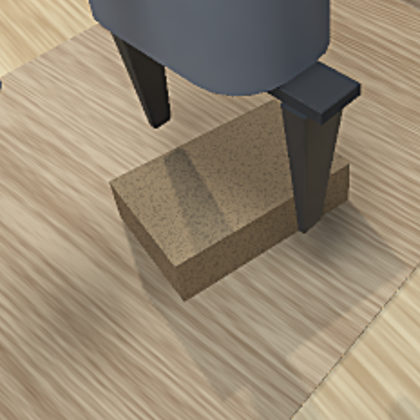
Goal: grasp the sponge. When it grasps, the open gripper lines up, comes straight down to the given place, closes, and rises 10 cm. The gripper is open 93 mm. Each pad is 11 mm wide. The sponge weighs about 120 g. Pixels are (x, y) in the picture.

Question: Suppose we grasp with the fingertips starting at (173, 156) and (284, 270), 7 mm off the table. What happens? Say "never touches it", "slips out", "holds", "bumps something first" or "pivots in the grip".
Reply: holds
